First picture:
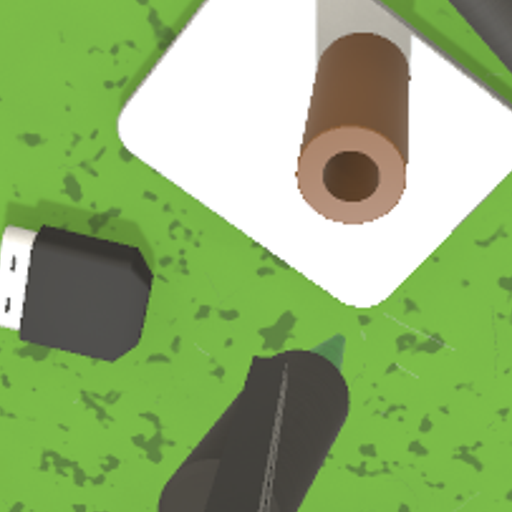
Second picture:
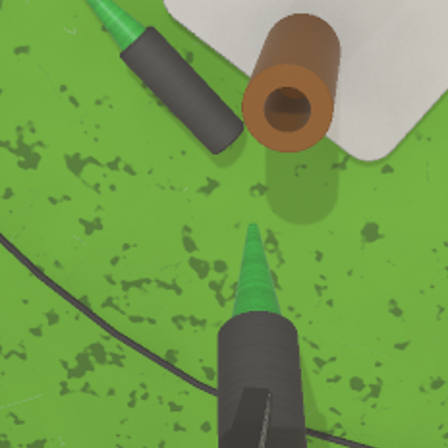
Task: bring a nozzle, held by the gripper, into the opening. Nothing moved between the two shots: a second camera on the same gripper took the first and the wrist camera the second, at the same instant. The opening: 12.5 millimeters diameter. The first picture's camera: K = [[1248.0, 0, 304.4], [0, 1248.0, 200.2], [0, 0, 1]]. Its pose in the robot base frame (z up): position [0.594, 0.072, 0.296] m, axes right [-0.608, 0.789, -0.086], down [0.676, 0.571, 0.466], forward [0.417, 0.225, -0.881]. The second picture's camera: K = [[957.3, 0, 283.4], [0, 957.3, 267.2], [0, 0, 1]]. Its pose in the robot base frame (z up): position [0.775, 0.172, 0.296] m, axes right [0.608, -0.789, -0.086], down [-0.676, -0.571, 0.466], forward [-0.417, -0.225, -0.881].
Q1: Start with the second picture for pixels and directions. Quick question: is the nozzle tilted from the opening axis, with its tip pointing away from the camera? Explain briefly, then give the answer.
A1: Tip at [252, 226]
30 mm back along its center line: [257, 337]
If it were straight, that would be at [233, 299]
The difference has a component of 36.0 px away from the camera
At about 4.75 px/mm, that's 36.0 / 4.75 = 7.6 mm
Its rear end leans asin(7.6 / 30) = 15° that way, so its tip points toward the camera
Answer: No
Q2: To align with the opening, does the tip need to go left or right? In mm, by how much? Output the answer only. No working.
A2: 0.8 mm right
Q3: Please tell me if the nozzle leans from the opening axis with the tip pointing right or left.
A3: Left
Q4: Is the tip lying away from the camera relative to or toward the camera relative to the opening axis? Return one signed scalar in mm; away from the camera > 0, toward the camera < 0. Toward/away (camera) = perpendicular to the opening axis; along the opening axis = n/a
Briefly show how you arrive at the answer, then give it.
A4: The second picture: tip at [252, 226], opening at [287, 109]
The first picture: tip at [339, 339], opening at [351, 176]
Let g be the gap along the axis, d the offset away from the second picture's camera, and s the offset to the right in the second picture
s ≈ -0.8 mm
In the second picture it looks 24.5 mm out along the axis: 0.33 g + 0.94 d = 24.5
In the first picture it looks 27.6 mm out along the axis: 0.45 g - 0.88 d - 0.14 s = 27.6
Solving: g = 66.4 mm, d = 2.7 mm
Answer: 2.7
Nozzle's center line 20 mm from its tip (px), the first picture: [314, 376]
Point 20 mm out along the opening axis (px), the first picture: [345, 220]
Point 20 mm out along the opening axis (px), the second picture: [280, 136]
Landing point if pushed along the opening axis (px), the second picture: [281, 119]
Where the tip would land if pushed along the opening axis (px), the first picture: [358, 166]
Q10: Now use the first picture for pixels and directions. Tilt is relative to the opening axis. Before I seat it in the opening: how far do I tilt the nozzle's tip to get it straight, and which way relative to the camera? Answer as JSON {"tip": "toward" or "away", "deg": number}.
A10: {"tip": "toward", "deg": 17}
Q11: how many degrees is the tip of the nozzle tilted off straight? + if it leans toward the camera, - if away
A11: -17°
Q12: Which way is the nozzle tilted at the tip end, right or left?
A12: Right
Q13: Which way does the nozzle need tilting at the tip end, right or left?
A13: Left
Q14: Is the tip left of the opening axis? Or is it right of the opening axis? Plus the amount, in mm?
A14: 1.3 mm right
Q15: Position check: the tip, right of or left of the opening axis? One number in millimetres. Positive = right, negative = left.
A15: 1.3
